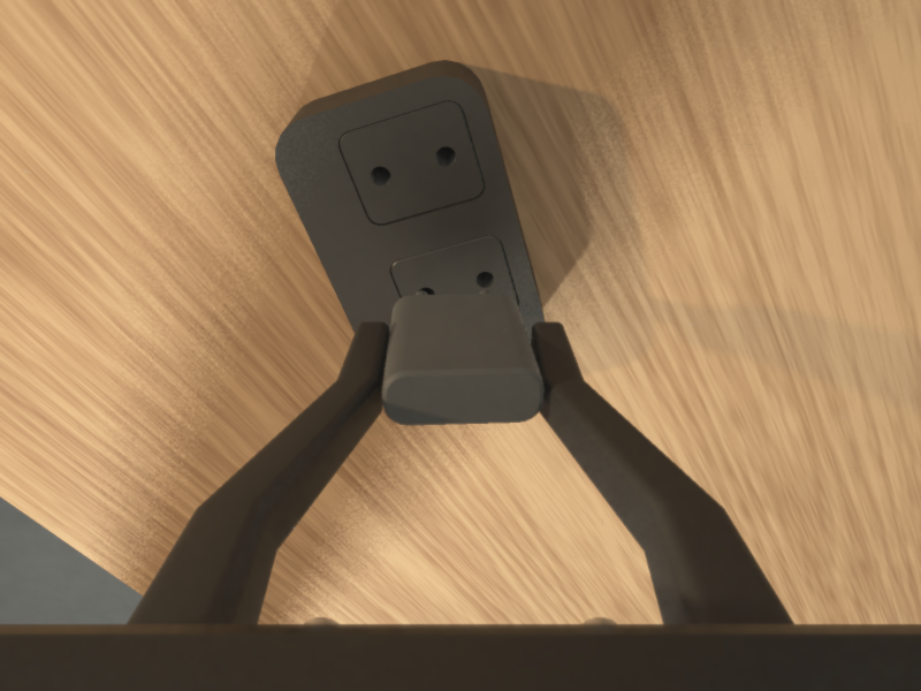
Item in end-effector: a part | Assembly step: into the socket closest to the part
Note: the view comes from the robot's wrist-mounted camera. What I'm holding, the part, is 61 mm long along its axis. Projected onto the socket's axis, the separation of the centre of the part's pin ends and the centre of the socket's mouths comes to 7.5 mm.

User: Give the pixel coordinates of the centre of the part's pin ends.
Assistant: (453, 296)
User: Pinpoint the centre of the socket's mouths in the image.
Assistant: (455, 287)
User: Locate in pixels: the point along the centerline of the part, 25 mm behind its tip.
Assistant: (456, 330)
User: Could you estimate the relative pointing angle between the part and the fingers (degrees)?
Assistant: 9.9°
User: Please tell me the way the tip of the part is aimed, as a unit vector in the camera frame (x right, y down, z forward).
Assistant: [-0.04, -0.43, 0.90]
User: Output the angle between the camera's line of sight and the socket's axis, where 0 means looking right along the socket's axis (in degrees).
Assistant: 29.8°
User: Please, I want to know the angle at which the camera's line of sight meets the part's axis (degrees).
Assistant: 21.2°
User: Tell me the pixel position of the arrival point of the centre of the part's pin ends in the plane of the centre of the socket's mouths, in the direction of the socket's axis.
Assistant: (453, 284)
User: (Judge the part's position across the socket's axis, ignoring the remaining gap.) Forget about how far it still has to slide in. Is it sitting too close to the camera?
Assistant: Yes
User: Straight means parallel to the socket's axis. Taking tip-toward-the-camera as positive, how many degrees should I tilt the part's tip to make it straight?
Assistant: 9.5 degrees
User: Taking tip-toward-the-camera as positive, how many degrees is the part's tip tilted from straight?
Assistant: -9.5 degrees
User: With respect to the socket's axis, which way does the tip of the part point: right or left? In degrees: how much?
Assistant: left, 2.4°
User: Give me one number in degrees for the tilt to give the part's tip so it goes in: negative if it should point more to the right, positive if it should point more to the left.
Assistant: -2.4°
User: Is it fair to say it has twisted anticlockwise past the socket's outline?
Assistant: No
